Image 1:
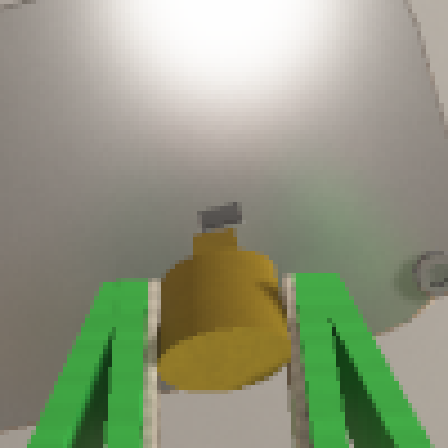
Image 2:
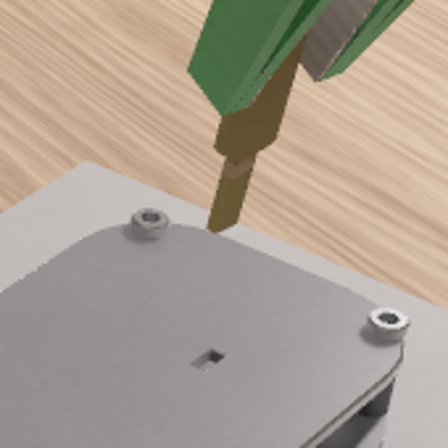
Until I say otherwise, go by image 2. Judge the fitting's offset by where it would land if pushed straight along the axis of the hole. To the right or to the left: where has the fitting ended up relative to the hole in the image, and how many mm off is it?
To the left, 1.0 mm
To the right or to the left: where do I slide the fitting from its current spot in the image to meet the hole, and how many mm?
To the right, 1.0 mm
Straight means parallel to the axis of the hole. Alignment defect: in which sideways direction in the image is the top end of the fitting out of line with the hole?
Right
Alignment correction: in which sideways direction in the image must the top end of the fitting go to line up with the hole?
Left
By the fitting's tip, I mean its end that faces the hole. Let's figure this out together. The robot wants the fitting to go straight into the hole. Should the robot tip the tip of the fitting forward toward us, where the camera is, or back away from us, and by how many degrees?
Forward toward us, 3 degrees.
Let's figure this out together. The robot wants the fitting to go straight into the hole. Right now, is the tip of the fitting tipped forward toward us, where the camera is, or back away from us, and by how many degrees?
Back away from us, 3 degrees.
